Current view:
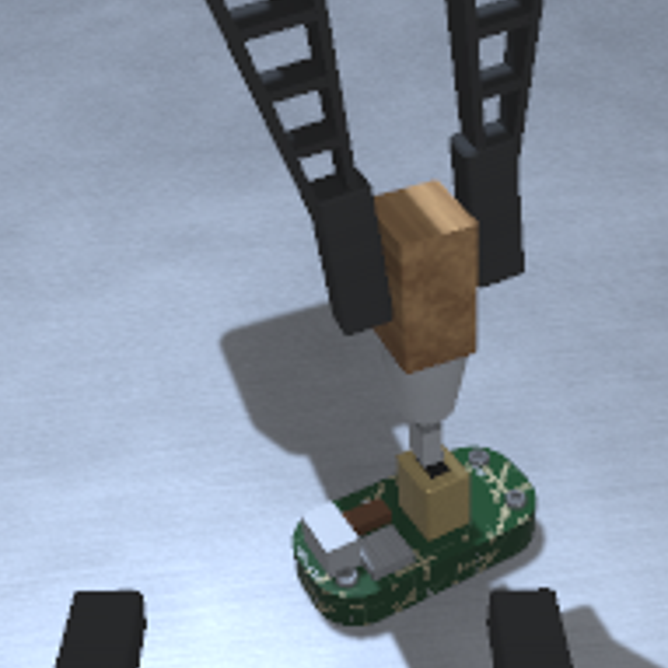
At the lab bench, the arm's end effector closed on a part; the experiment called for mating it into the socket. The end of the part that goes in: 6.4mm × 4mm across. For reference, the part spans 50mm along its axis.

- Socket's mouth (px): [432, 463]
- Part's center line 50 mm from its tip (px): [419, 212]
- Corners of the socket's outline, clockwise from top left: [413, 457], [433, 449], [451, 470], [431, 479]
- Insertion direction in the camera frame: [0.03, 0.75, 0.66]
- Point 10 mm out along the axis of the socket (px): [431, 424]
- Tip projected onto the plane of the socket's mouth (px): [426, 477]

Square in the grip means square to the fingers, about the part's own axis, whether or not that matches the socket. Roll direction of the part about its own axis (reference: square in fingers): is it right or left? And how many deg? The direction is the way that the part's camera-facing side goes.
Can't tell exactly from this view: probably between 13 degrees left and 21 degrees right. I'd look again from closer, or from another side.

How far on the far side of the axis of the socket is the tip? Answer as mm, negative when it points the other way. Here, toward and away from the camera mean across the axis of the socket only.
-3.6

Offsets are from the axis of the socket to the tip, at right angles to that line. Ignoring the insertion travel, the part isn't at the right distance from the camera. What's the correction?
Move it farther from the camera.

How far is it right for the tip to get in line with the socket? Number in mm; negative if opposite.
1.1

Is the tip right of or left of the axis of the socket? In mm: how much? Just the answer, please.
Left, 1.1 mm

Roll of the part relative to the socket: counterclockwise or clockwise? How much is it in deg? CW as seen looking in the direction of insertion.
Can't tell exactly from this view: probably between 13 degrees clockwise and 21 degrees counterclockwise. A closer look or another angle would help.

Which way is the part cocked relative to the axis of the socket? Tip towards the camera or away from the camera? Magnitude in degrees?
Towards, 1 degree

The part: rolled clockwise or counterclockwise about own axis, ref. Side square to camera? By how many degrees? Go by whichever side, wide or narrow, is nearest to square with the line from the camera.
Hard to tell from this view: somewhere between 7 degrees counterclockwise and 41 degrees counterclockwise. I'd look again from closer, or from another side.

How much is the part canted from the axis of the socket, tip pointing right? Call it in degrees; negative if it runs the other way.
0
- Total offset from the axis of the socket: 3.8 mm
